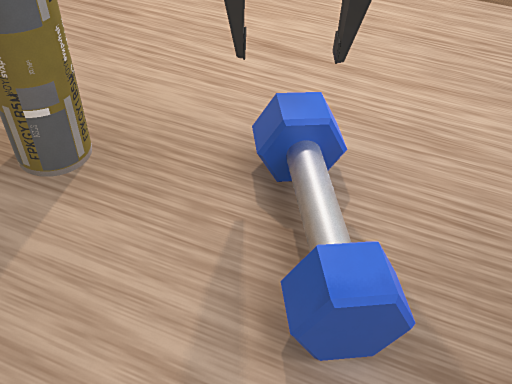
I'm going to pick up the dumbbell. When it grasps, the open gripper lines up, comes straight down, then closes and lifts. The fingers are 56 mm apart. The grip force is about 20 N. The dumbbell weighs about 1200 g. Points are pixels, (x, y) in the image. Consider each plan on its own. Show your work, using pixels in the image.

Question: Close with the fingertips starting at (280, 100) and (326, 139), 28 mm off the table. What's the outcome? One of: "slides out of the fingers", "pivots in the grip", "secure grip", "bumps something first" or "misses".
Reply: Way in: a finger hits the dumbbell at (323, 110).
Answer: bumps something first

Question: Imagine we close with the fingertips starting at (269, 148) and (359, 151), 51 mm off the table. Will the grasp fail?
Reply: Way in: clear.
Between the pads: nothing. They close 11 mm short of it.
Answer: Yes

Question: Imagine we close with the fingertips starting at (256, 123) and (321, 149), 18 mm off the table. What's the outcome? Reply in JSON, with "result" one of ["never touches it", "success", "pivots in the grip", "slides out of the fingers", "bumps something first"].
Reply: Way in: a finger hits the dumbbell at (324, 113).
Answer: {"result": "bumps something first"}
